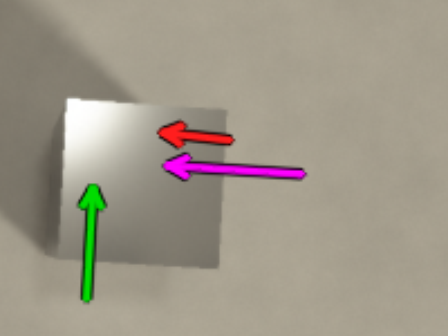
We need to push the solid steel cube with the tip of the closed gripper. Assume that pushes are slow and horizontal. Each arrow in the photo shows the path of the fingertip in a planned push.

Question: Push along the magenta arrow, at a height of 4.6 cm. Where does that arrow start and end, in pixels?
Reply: From (301, 174) to (168, 165)

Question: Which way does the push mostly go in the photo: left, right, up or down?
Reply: left

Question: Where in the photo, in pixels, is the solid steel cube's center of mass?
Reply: (125, 191)

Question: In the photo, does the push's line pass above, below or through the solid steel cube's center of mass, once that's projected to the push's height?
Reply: Above it

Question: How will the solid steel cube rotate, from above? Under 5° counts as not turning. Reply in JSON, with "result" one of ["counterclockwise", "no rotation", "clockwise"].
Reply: {"result": "counterclockwise"}
